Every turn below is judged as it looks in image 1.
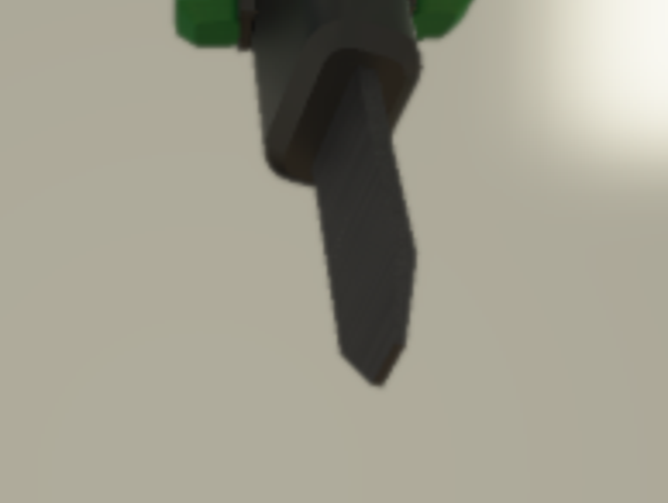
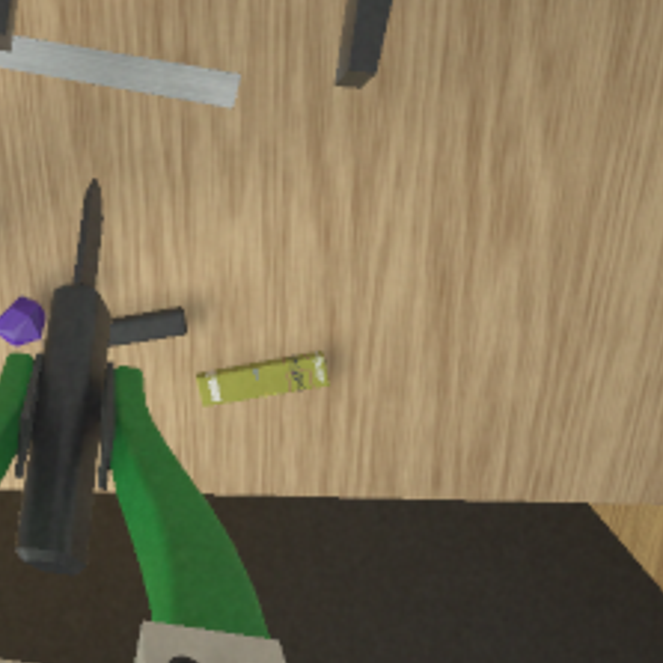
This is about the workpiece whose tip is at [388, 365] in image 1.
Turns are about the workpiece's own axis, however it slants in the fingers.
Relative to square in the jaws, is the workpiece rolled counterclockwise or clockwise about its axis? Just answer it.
clockwise

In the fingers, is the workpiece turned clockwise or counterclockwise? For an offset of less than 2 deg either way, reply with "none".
clockwise
